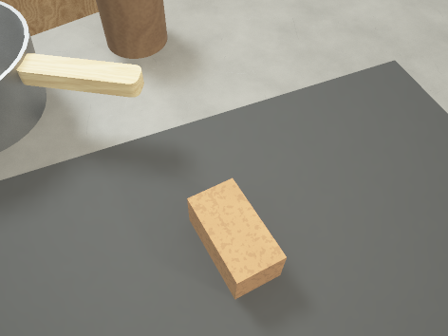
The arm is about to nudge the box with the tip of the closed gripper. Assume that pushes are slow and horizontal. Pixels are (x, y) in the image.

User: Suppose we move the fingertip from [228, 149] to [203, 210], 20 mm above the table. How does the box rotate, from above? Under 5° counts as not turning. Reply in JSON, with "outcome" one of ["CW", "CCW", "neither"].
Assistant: {"outcome": "CCW"}
